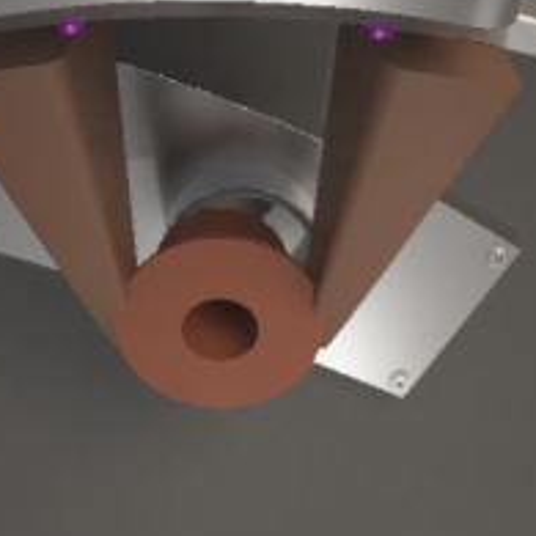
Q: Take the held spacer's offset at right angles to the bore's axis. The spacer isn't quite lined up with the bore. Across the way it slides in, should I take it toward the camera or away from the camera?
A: away
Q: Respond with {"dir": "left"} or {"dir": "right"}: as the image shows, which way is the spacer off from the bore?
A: {"dir": "left"}
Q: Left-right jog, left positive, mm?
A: -5.1 mm
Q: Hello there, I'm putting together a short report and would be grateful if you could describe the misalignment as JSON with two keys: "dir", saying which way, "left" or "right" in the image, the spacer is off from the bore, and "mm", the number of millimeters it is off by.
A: {"dir": "left", "mm": 5.1}
